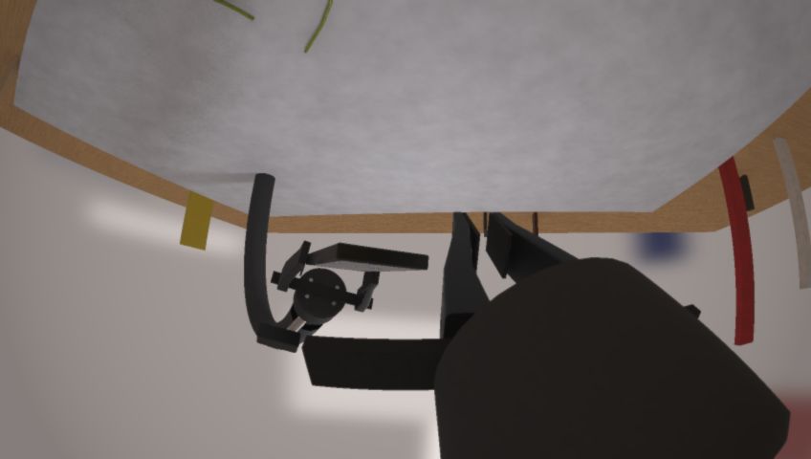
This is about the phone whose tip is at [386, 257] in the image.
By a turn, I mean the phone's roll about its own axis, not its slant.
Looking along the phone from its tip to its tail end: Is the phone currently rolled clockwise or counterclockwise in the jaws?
counterclockwise
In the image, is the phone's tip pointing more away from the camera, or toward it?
toward
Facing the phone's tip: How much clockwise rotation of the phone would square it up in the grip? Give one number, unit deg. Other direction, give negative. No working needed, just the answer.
9
